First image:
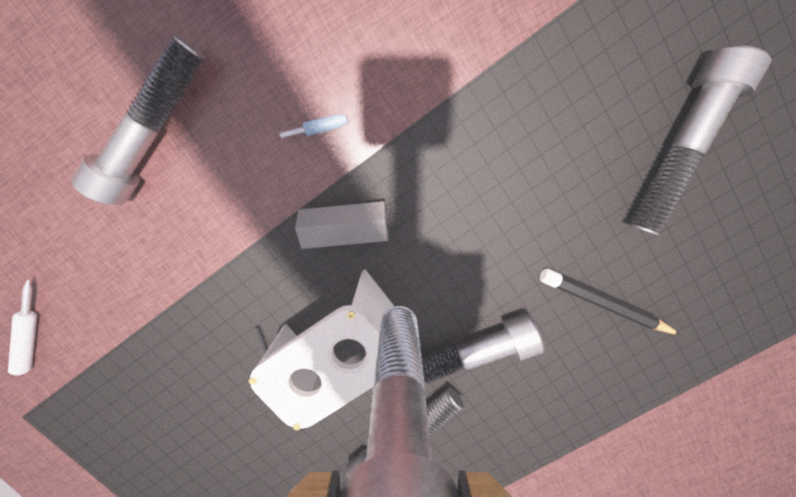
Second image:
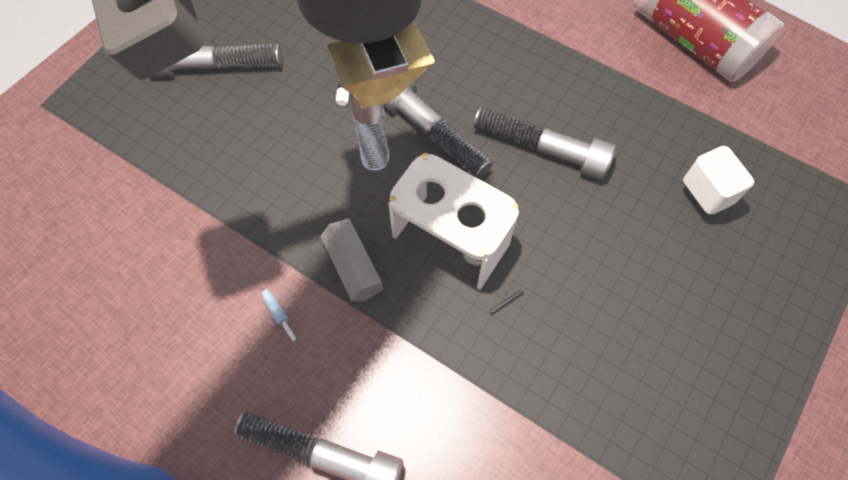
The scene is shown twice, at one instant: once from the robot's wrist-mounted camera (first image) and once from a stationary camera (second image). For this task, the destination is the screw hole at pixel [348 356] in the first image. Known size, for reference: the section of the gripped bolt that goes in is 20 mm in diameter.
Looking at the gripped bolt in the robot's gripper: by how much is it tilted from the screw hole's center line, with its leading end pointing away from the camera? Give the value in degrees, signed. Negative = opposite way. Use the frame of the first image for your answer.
0

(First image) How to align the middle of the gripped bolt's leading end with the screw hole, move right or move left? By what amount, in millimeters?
25.5 mm left

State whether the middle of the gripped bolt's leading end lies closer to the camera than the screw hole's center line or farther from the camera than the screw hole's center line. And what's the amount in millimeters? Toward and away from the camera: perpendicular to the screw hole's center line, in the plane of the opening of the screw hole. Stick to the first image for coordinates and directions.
34.4 mm closer

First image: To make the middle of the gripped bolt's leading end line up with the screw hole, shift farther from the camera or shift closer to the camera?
Farther
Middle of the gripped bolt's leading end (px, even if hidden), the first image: (398, 321)
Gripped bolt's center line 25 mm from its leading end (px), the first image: (398, 347)
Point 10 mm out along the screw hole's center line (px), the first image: (346, 366)
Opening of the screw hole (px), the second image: (430, 189)
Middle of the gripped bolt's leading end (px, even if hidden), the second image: (375, 159)
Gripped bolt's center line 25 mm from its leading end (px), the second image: (372, 140)
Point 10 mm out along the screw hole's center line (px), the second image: (430, 183)
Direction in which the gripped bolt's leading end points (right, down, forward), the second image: [0.01, 0.40, 0.92]
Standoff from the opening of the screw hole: 14.3 mm
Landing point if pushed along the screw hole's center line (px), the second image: (376, 169)
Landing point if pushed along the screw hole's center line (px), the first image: (398, 309)

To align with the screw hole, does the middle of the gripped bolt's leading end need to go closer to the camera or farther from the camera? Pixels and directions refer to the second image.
Closer

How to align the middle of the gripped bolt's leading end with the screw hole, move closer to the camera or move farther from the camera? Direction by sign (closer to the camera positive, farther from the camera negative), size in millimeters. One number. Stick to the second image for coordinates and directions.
20.1
